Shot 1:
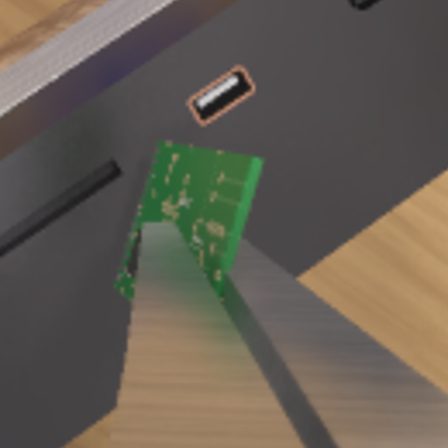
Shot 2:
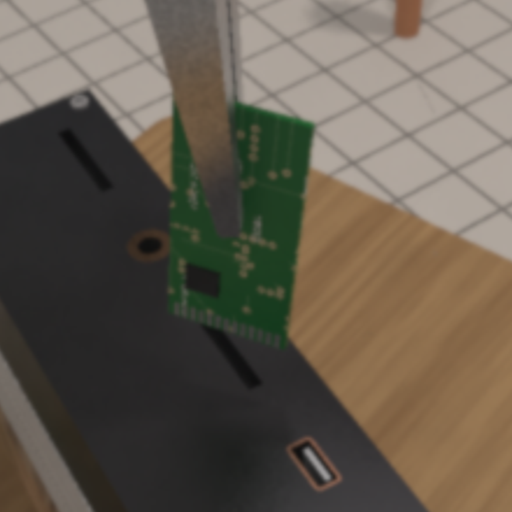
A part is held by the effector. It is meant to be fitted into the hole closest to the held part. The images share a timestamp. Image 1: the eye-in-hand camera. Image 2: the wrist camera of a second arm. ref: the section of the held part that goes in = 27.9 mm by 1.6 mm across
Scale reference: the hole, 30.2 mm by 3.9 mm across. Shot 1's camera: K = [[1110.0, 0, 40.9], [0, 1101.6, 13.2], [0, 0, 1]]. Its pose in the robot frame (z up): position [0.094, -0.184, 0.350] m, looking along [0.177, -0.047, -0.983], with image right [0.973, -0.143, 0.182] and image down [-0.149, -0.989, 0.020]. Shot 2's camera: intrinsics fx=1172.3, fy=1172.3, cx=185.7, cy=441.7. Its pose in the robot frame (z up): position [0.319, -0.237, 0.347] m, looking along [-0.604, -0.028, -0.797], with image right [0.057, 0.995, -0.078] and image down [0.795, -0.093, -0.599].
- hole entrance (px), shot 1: (56, 208)
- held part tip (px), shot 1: (139, 214)
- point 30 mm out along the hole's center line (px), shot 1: (90, 241)
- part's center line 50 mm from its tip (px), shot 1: (213, 250)
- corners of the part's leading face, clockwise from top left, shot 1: (157, 140), (166, 143), (121, 288), (113, 286)
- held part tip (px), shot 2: (227, 329)
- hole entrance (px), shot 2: (225, 345)
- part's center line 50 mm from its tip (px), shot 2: (240, 140)
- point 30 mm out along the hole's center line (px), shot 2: (218, 255)
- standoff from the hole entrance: 19.0 mm
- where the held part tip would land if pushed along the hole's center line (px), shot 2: (231, 383)
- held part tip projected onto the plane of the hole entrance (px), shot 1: (114, 195)
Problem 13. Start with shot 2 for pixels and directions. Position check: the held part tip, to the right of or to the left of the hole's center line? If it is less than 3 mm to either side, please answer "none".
none
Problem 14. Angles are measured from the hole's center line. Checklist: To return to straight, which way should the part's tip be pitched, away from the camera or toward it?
The tip should be pitched 3° away from the camera.
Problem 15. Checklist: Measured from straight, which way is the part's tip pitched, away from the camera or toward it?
The tip is pitched 3° toward the camera.
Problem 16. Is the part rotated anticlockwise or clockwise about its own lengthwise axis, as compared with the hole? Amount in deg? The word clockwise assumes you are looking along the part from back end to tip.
anticlockwise, 39°
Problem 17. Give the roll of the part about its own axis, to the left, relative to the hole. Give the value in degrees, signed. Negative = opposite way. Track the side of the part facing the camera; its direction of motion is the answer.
-39
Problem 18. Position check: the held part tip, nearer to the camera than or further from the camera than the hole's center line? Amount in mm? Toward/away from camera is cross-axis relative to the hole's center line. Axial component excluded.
nearer, 12.1 mm
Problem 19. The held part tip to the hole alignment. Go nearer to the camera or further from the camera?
further
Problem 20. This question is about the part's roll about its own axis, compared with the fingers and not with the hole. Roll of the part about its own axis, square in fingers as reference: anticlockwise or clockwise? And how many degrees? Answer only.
clockwise, 15°
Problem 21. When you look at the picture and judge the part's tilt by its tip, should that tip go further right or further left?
The tip should go further right.
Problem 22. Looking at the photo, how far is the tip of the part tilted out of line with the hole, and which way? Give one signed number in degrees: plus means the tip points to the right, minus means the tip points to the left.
-6°
